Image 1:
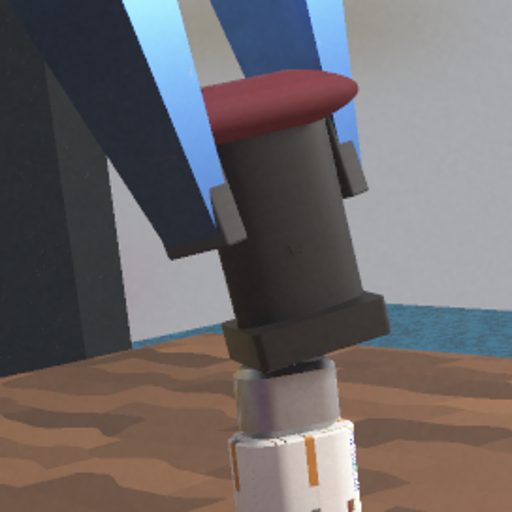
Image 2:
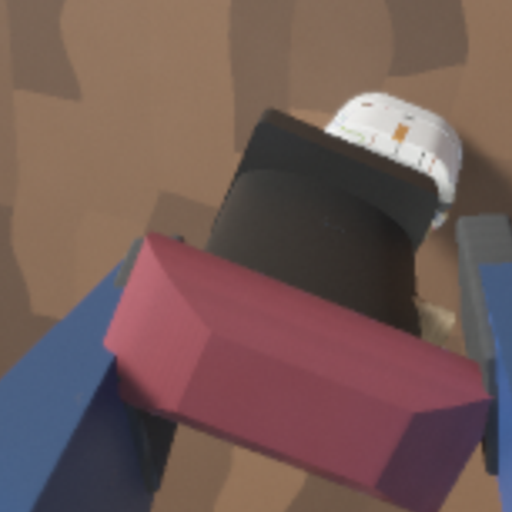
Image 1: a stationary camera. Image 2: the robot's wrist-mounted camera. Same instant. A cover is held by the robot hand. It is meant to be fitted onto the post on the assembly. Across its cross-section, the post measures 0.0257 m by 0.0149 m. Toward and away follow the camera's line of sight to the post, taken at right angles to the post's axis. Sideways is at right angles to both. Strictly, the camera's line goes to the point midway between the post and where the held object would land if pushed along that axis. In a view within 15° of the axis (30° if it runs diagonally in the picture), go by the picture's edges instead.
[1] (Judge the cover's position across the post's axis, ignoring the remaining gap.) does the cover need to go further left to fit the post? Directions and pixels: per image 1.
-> yes

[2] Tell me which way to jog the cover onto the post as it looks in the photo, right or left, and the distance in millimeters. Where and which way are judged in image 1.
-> Left, 6.9 millimeters

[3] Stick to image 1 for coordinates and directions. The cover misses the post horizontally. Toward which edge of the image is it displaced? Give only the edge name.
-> right

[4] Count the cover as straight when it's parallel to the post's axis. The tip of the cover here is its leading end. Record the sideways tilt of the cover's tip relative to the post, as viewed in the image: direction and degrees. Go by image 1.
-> Right, 7.6°

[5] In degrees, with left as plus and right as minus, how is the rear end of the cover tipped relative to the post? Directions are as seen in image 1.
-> +7.6°

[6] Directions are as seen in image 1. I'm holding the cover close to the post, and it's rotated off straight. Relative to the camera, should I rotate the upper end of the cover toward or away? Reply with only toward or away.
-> away

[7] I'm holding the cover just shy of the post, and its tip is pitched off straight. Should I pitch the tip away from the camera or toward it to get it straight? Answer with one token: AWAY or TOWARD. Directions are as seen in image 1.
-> TOWARD

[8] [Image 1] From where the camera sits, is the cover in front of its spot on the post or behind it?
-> behind

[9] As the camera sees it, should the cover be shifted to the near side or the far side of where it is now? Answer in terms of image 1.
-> the near side
